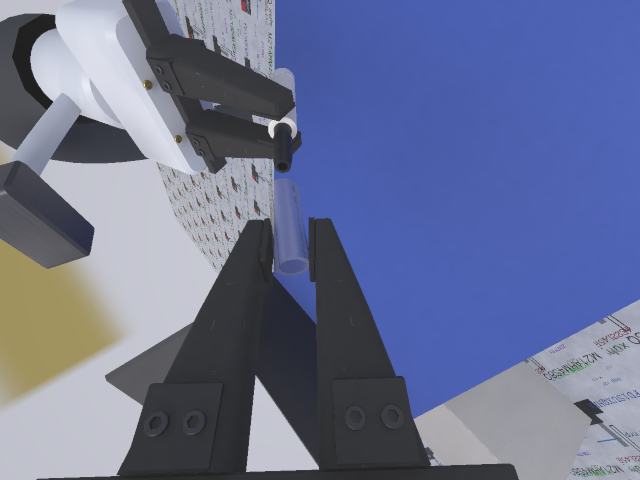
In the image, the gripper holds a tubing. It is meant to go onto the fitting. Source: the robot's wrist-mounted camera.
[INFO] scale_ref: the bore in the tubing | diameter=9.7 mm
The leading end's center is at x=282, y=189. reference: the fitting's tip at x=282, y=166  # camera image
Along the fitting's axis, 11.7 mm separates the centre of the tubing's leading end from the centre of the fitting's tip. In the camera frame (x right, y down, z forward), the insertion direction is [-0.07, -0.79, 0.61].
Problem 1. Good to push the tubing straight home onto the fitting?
Not yet. Swing the tubing's back end 5 deg to the left and 3 deg toward the viewer, pivoting on its leading end. Move the tubing 3 mm toward the viewer. Then slide it straight on.
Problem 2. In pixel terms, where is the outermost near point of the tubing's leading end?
x=282, y=177
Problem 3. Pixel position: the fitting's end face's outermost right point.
x=290, y=166
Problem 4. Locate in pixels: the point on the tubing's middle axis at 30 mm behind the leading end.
x=290, y=246
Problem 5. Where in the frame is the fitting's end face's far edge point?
x=282, y=172
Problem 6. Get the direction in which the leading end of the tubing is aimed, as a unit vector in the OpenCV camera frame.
[-0.16, -0.81, 0.56]
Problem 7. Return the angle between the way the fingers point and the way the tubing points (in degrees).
9 deg
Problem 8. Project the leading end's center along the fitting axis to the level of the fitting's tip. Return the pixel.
x=282, y=171
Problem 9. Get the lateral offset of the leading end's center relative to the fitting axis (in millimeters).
3 mm
